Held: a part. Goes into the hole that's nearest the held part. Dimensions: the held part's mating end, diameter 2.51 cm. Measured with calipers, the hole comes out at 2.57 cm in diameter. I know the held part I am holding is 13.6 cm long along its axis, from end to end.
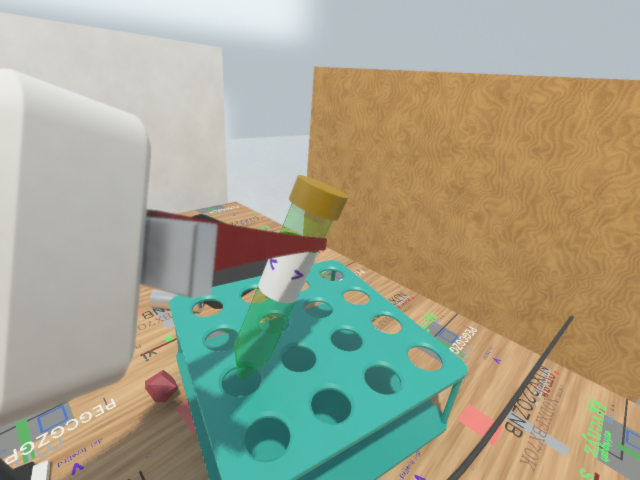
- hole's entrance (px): [241, 378]
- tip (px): [241, 375]
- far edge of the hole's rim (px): [241, 363]
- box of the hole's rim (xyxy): [221, 363, 261, 395]
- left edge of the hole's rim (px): [221, 381]
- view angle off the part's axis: 48.2°
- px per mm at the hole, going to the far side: 1.2
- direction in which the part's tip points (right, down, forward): [-0.39, 0.88, 0.27]
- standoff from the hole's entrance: 2.5 mm
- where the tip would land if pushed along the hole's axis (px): [241, 378]
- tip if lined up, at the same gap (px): [241, 375]
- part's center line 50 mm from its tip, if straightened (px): [240, 315]
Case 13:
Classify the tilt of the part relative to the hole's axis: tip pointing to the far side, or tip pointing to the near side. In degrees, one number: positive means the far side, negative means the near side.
-3.0
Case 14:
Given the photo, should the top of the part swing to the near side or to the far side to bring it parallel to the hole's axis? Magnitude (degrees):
near side, 3.0°
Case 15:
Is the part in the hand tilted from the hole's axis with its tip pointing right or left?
left
